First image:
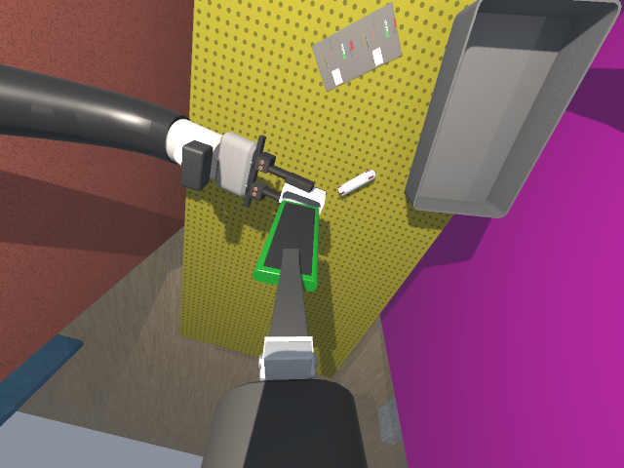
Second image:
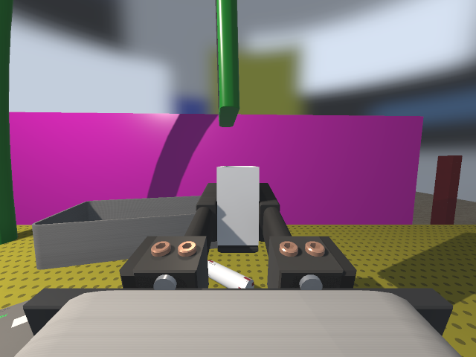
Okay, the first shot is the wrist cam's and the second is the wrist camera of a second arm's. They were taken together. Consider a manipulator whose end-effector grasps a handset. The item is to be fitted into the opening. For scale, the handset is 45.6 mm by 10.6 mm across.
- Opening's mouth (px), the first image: (301, 202)
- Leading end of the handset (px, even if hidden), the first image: (300, 207)
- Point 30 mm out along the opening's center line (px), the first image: (298, 212)
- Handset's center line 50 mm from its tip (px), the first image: (295, 228)
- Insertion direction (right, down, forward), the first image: [0.08, -0.51, 0.85]
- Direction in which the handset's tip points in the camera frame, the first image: [0.04, -0.50, 0.86]
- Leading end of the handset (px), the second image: (227, 119)
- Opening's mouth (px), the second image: (237, 166)
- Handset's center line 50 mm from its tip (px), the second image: (225, 36)
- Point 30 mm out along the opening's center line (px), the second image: (237, 118)
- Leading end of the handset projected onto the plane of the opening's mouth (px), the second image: (227, 166)
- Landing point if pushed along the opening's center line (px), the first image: (302, 197)
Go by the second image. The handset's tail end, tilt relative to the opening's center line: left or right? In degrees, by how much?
Left, 1.3 deg
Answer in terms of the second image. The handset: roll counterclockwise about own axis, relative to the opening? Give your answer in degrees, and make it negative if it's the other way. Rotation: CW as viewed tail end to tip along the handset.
6.6
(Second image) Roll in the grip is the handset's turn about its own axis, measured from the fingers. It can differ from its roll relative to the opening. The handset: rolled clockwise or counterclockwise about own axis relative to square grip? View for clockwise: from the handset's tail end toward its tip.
Clockwise
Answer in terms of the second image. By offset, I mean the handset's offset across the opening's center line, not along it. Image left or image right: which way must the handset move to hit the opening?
Image right
